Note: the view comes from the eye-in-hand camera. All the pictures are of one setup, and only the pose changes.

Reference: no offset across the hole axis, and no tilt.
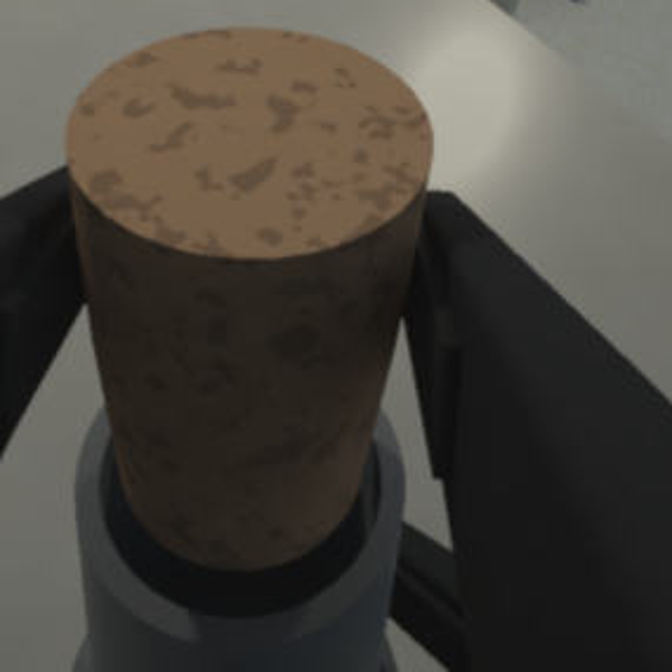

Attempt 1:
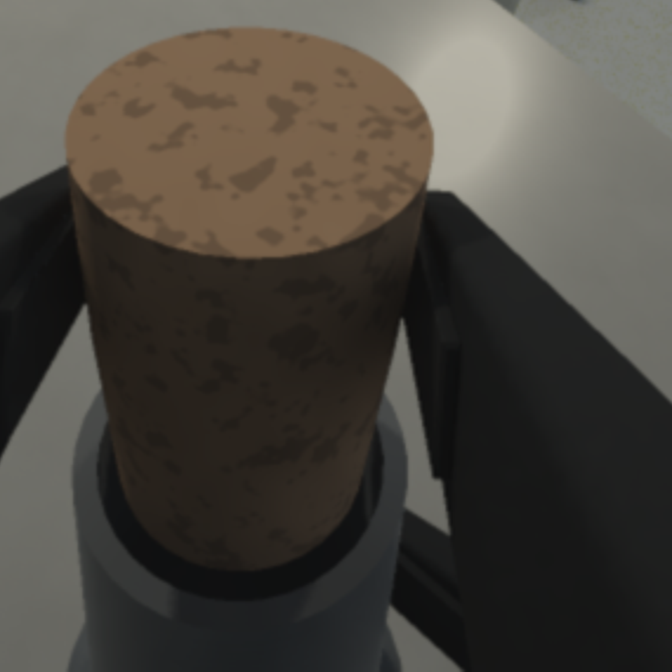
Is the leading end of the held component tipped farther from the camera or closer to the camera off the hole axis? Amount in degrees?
0°
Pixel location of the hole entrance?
(241, 450)
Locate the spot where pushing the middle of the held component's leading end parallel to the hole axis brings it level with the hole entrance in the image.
(241, 449)

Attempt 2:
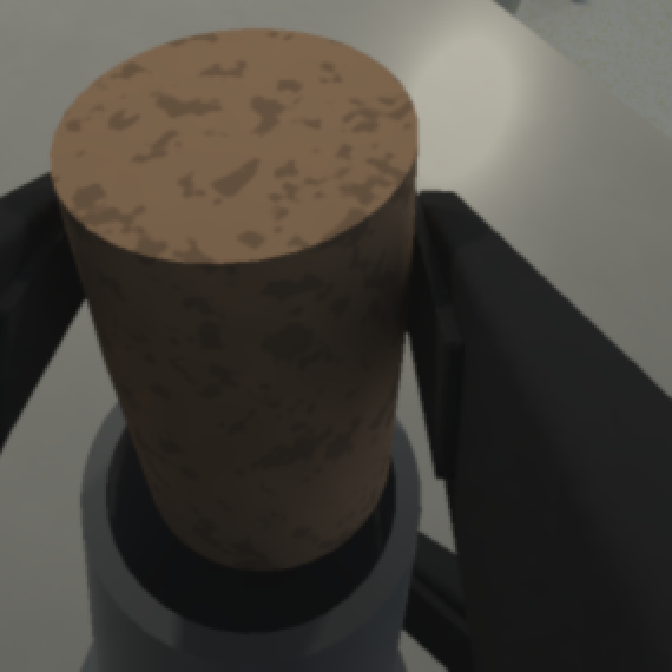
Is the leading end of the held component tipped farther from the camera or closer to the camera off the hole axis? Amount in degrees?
1° farther
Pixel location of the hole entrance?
(252, 476)
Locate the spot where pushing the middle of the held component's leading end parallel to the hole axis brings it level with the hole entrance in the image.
(268, 455)

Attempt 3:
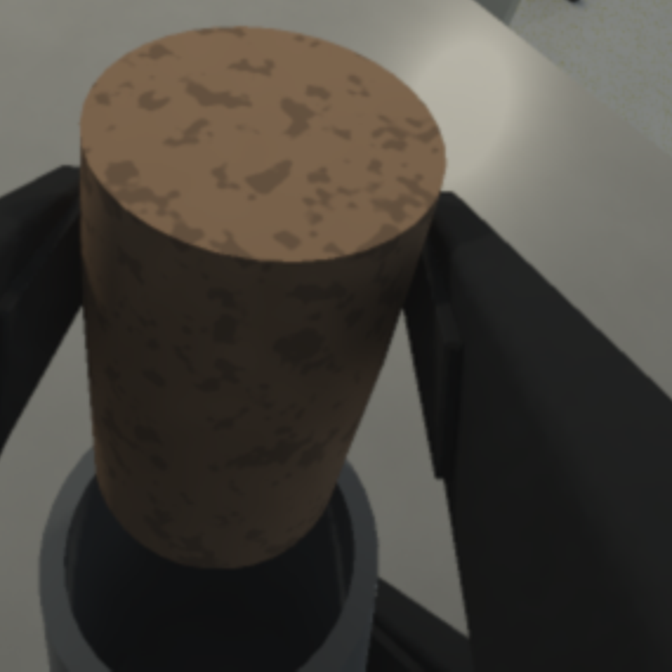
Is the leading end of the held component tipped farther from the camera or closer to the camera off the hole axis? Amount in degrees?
0°
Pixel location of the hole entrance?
(211, 538)
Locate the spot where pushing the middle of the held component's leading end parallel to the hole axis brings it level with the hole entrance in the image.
(217, 492)

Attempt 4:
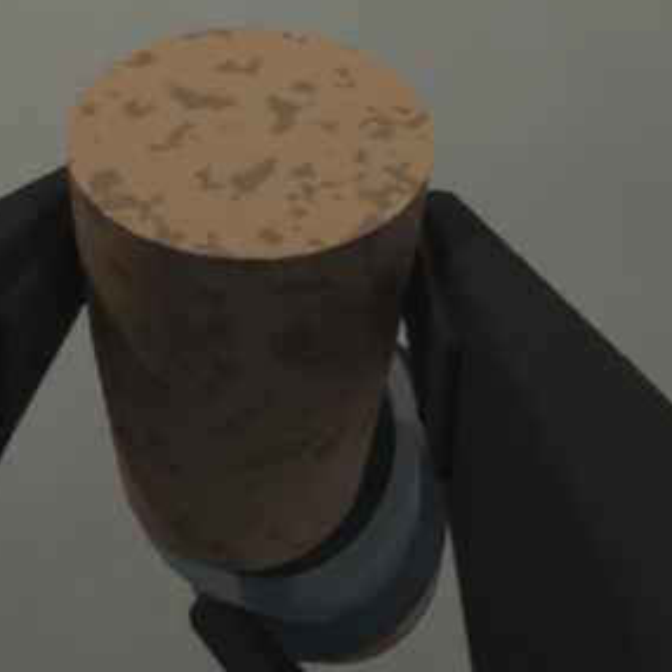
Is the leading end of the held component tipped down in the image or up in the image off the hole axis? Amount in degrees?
26° down
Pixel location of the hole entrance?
(268, 427)
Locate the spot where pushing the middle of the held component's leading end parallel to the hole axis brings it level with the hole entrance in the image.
(258, 465)

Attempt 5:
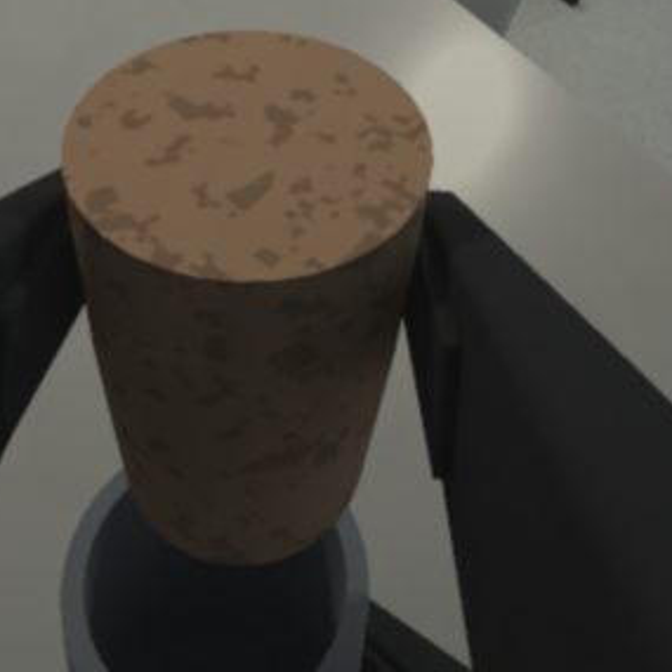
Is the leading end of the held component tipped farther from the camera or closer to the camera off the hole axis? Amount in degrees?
3° farther
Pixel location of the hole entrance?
(216, 570)
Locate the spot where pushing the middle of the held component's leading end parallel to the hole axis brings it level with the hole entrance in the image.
(241, 554)

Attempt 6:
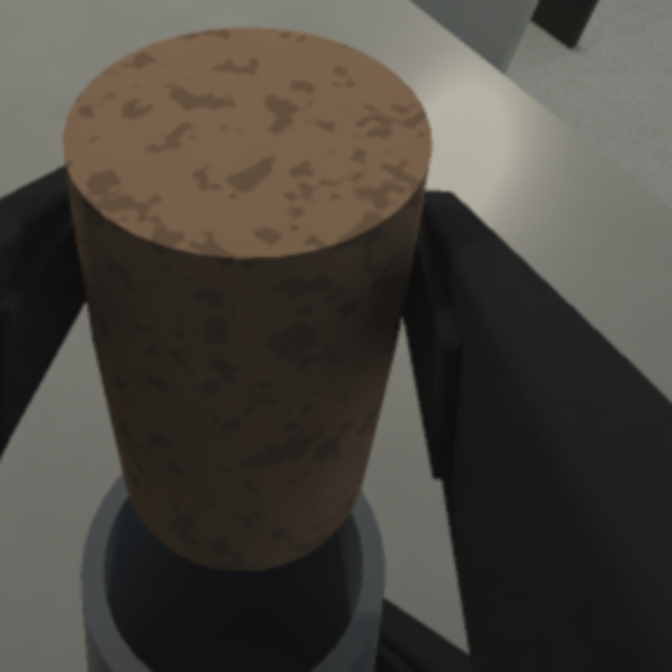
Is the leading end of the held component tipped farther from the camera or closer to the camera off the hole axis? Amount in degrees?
3° farther
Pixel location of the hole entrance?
(234, 553)
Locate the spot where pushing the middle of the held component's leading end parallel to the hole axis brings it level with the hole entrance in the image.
(240, 571)
